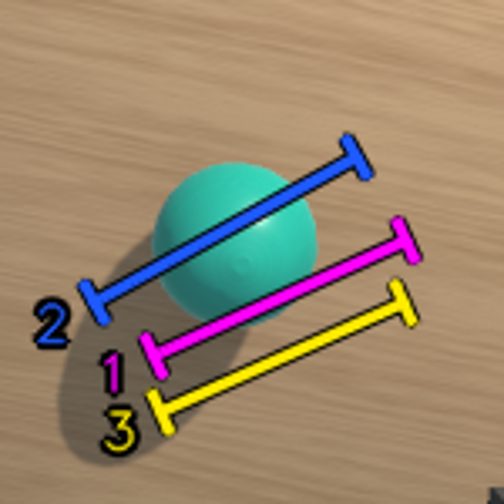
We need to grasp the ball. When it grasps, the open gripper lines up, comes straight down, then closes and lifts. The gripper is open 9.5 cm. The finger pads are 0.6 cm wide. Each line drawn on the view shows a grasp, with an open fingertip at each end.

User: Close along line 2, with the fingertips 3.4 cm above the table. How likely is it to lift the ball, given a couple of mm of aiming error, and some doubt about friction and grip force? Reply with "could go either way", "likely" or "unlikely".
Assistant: likely
